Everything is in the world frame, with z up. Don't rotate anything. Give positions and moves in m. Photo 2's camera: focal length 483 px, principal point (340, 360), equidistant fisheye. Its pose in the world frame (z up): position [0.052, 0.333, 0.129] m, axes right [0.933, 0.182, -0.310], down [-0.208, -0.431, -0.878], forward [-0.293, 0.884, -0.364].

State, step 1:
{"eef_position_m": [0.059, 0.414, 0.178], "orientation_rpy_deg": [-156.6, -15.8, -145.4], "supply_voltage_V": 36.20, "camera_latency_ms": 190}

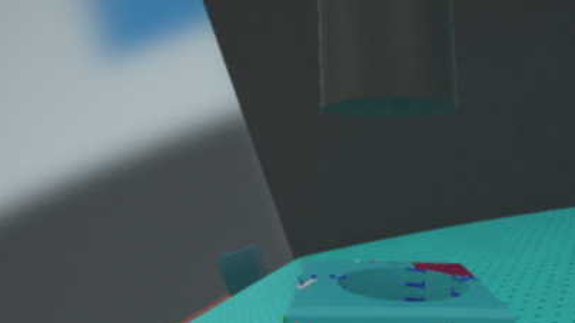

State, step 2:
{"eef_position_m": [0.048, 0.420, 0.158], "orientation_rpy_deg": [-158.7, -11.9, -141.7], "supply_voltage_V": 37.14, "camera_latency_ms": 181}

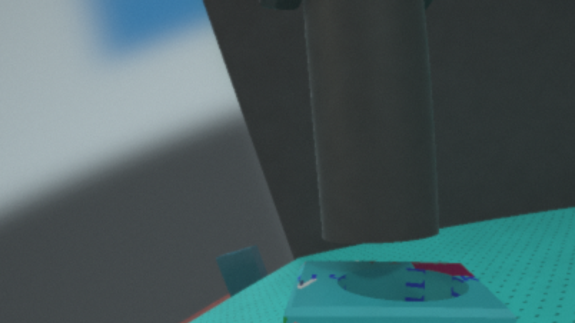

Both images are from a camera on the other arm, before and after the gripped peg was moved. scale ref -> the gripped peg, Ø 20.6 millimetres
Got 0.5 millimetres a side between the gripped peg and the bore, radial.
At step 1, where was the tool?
[0.059, 0.414, 0.178]
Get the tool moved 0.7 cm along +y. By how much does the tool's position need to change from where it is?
[0.000, 0.007, 0.000]
